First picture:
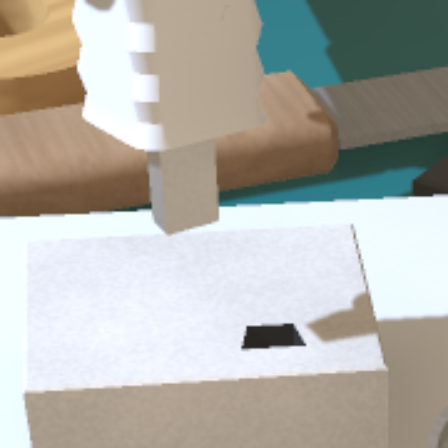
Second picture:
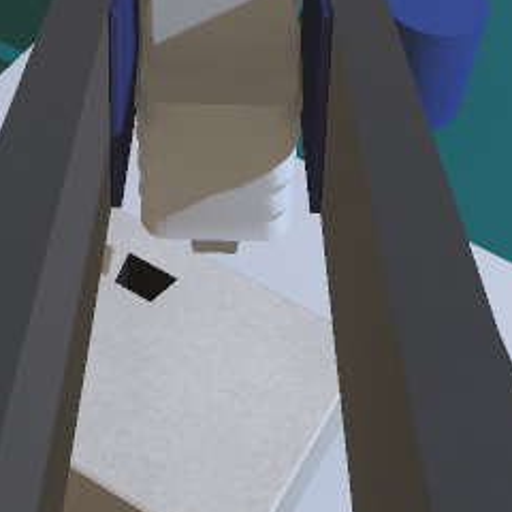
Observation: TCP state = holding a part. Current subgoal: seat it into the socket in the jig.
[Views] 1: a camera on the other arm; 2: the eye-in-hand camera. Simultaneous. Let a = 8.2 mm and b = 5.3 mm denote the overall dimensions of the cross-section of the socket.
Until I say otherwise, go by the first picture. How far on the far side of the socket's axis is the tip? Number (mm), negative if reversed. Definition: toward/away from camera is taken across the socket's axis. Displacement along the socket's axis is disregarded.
-0.5
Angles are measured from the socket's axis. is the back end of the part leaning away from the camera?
yes
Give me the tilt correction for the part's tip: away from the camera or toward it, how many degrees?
Away from the camera, 6°
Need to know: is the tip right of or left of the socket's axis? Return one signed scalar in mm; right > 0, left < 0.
-10.0
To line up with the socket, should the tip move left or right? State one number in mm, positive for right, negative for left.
10.0
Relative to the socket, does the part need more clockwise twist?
Yes.
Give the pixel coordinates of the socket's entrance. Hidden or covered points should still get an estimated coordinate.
(272, 336)
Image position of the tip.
(182, 222)
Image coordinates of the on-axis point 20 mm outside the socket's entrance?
(265, 190)
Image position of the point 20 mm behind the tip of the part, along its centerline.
(169, 52)
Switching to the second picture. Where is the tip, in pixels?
(215, 237)
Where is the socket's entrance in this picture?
(143, 278)
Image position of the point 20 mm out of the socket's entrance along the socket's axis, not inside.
(149, 185)
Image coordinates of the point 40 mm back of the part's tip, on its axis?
(220, 27)
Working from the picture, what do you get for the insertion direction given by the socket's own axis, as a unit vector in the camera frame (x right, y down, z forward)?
[-0.09, 0.74, 0.66]
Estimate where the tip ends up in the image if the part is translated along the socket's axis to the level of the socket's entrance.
(205, 312)
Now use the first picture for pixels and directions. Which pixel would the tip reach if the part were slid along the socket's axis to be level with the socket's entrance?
(192, 341)
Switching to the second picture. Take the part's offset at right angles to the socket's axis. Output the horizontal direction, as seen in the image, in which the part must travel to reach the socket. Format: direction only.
left
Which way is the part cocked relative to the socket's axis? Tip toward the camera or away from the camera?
away
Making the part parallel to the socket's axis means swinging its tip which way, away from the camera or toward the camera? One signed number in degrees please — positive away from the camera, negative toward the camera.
-6
